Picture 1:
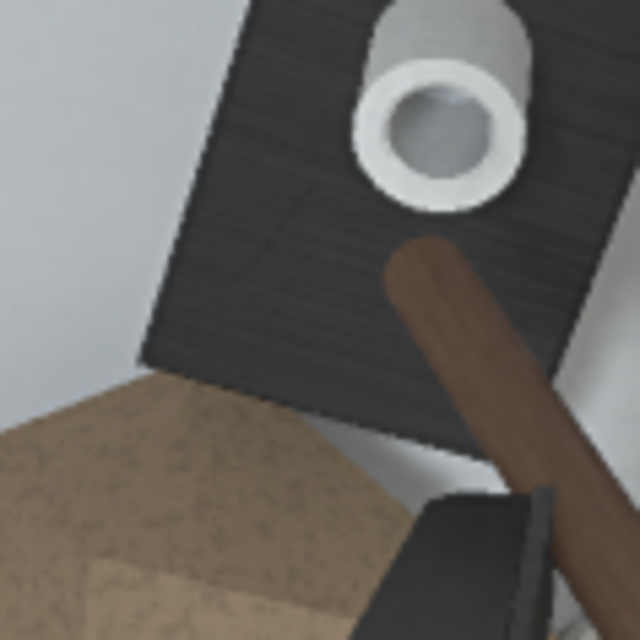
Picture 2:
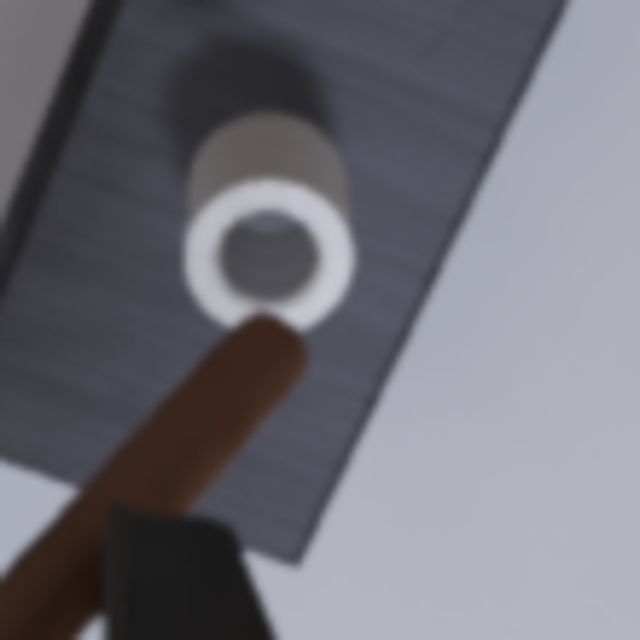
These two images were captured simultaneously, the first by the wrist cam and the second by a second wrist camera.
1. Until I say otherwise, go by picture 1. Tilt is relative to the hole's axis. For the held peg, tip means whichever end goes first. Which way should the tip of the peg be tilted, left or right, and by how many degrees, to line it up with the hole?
Right, 20 degrees

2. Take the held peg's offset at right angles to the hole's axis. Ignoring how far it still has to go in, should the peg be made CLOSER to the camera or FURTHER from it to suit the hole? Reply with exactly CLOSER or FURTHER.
CLOSER

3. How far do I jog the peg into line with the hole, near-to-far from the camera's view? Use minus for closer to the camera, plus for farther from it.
-1.0 mm
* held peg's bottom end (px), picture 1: (425, 274)
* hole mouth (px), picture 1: (439, 135)
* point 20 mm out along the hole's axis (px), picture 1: (414, 305)
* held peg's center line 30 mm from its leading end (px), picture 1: (624, 580)
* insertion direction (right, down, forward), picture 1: [-0.10, -0.47, 0.88]
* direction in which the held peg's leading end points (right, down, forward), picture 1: [-0.44, -0.44, 0.78]
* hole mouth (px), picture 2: (268, 259)
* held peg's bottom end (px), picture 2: (267, 351)
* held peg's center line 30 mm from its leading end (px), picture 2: (27, 621)
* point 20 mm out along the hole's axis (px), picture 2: (270, 413)
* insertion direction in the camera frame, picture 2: [0.01, -0.40, 0.92]
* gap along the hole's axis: 14.8 mm
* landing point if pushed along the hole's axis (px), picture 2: (266, 242)
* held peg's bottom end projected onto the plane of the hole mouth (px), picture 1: (442, 152)

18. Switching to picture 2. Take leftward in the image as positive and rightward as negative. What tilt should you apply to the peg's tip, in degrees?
20°

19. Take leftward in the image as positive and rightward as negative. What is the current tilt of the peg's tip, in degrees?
-20°
